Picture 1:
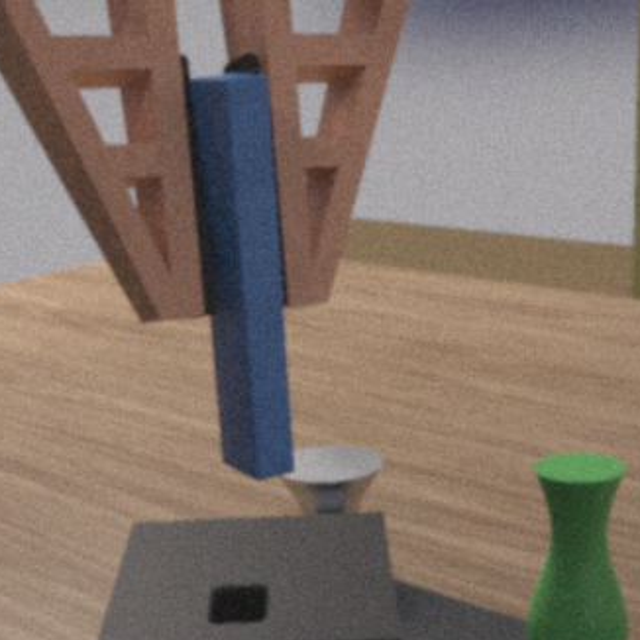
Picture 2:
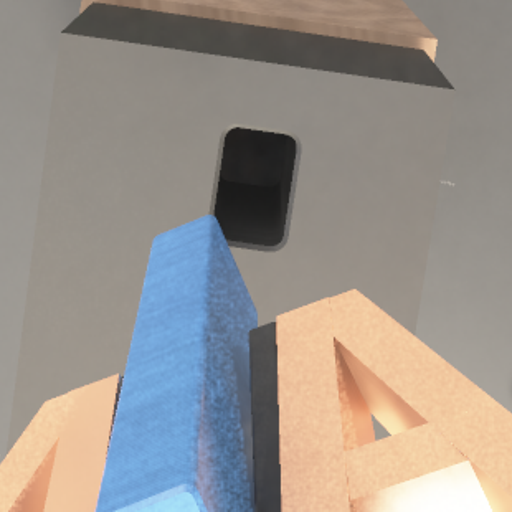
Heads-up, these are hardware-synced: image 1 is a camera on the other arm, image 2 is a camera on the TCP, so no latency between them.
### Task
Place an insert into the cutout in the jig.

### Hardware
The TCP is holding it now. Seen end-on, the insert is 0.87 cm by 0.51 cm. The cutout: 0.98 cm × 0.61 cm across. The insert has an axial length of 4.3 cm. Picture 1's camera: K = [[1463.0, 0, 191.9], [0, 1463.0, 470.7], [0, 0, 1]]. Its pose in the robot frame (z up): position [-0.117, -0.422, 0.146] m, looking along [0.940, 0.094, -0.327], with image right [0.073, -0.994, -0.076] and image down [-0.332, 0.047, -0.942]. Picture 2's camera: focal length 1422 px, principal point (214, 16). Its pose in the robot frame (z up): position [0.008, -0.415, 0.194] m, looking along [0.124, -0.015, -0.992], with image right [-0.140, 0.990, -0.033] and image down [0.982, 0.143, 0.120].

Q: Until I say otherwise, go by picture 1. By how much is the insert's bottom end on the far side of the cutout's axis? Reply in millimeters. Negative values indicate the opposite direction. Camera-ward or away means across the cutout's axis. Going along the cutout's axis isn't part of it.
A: 3.3
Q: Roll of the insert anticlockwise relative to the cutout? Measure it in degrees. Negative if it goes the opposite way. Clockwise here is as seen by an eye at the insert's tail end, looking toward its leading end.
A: 31
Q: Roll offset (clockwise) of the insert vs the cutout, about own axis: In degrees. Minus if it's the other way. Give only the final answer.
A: -31
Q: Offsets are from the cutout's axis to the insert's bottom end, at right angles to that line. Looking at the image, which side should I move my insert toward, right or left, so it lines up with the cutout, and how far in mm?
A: Left, 3.3 mm
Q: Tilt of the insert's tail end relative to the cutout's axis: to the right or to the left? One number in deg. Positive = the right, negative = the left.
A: -1
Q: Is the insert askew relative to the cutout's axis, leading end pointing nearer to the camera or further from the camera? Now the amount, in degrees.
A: nearer, 1 deg
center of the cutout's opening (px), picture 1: (238, 603)
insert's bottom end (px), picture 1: (258, 467)
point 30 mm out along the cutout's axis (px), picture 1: (220, 351)
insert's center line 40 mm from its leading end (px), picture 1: (229, 108)
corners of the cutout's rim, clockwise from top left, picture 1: (214, 587), (266, 585), (264, 620), (209, 622)
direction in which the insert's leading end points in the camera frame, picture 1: [0.09, 0.95, 0.31]
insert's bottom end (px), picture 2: (205, 277)
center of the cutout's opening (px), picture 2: (254, 188)
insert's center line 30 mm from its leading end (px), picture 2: (190, 456)
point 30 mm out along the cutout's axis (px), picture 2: (251, 301)
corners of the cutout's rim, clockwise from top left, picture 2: (226, 126), (298, 137), (281, 249), (210, 239)
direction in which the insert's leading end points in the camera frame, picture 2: [0.02, -0.14, 0.99]
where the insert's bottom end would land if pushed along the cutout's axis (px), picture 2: (212, 223)
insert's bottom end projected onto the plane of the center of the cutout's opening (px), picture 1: (266, 590)
